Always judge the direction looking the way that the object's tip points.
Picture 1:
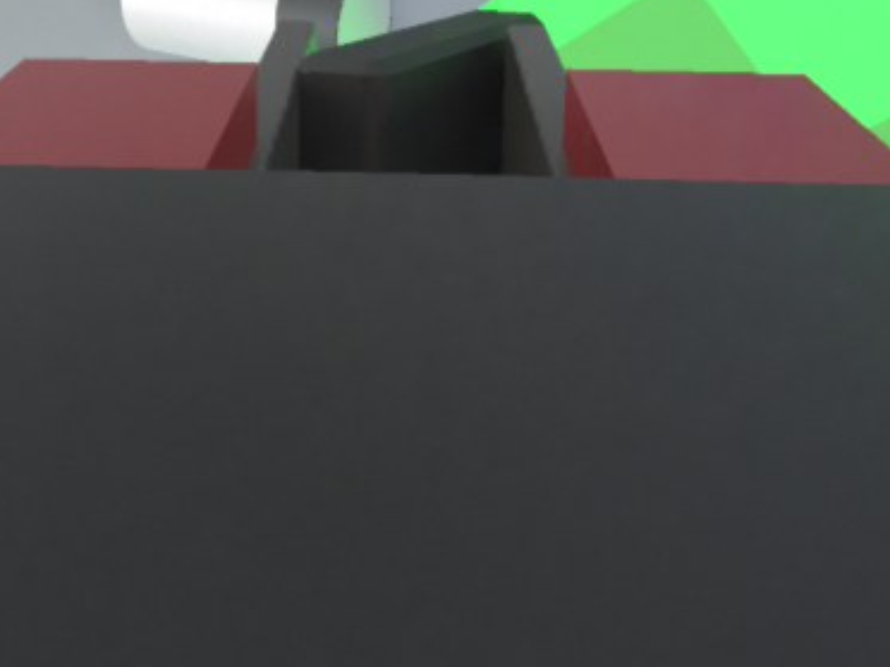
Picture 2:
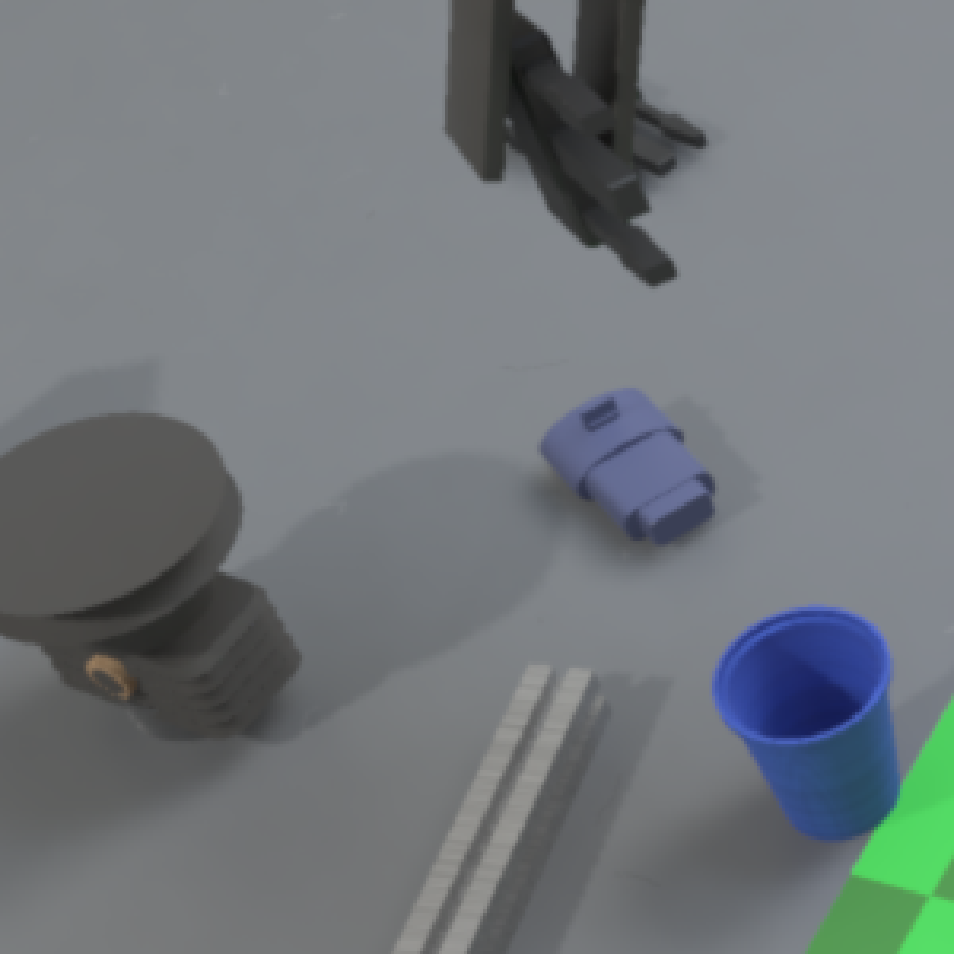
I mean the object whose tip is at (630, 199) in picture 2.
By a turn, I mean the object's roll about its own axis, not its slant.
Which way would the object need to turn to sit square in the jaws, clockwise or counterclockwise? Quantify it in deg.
counterclockwise, 24.6°
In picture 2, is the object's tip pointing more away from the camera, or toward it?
toward
